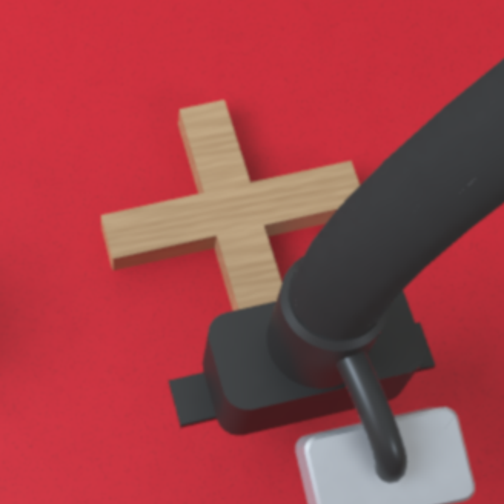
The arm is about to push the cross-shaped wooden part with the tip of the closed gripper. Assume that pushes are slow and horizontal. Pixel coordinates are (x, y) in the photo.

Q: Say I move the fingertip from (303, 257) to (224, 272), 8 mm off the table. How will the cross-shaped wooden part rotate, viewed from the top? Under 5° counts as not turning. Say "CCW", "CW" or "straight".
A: CW

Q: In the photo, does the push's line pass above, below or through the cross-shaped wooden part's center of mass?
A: Below it

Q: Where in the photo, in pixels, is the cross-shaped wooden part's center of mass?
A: (232, 215)

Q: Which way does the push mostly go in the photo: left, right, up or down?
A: left
